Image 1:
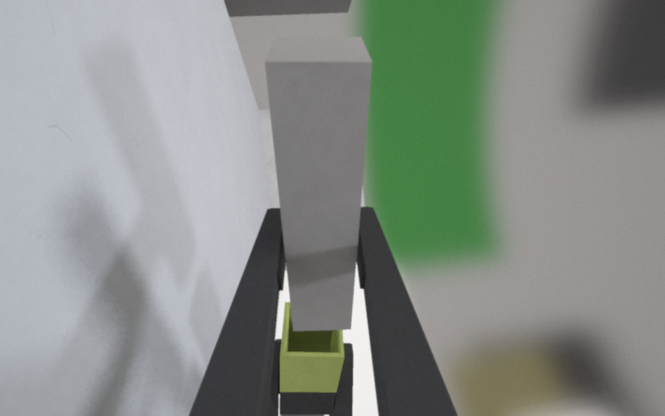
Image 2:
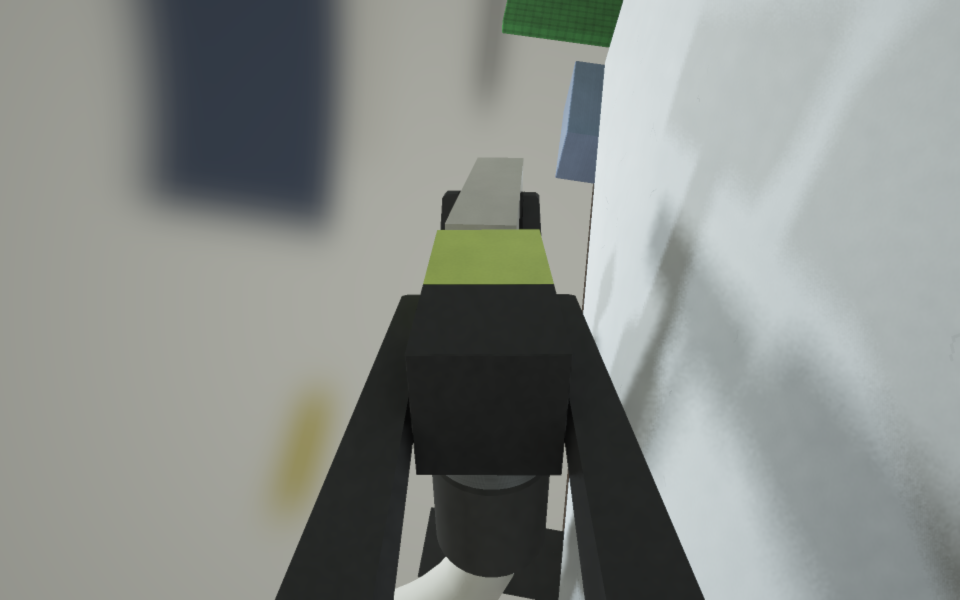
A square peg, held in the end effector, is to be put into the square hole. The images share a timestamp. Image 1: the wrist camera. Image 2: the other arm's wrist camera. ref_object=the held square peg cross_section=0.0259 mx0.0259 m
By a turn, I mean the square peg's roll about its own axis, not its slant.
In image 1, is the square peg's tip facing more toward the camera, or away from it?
away
